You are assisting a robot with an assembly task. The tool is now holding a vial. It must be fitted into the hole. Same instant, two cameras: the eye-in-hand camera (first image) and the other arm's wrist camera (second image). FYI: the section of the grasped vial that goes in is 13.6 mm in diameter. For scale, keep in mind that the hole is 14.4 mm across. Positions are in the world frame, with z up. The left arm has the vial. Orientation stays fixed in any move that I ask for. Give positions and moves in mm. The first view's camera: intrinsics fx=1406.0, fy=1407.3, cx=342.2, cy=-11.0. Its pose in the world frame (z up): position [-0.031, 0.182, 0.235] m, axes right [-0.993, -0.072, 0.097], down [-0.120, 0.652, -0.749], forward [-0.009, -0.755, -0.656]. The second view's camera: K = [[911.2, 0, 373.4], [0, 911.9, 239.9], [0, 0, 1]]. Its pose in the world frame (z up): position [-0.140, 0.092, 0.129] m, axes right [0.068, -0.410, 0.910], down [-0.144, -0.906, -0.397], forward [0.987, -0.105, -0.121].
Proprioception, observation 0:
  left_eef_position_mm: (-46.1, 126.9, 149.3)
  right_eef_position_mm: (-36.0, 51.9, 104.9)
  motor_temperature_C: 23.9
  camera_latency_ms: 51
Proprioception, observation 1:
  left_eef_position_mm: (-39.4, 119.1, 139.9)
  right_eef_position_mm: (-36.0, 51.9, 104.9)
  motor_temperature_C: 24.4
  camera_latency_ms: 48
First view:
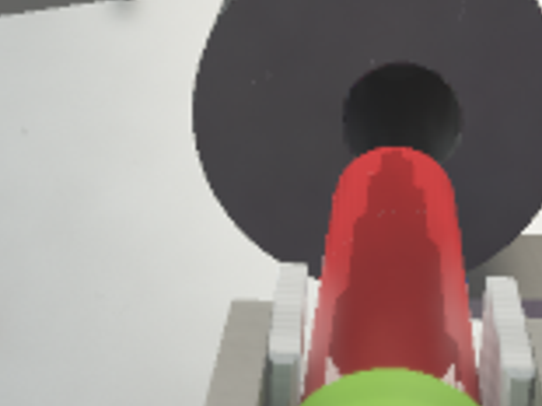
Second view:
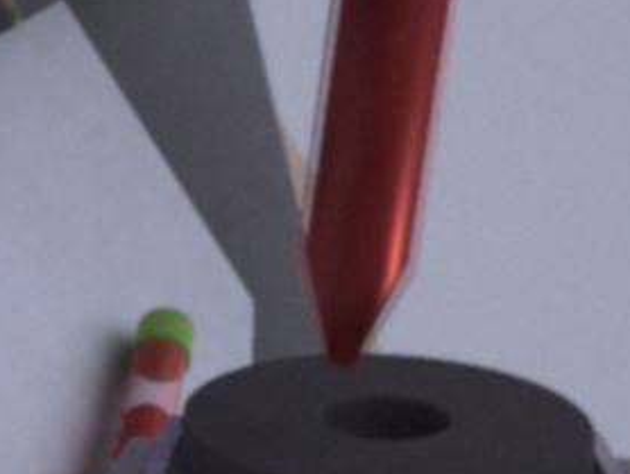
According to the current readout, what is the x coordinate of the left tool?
-39.4 mm

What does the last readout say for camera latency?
48 ms

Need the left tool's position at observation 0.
(-46.1, 126.9, 149.3)

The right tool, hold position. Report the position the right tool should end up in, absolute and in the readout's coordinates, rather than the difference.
(-36.0, 51.9, 104.9)
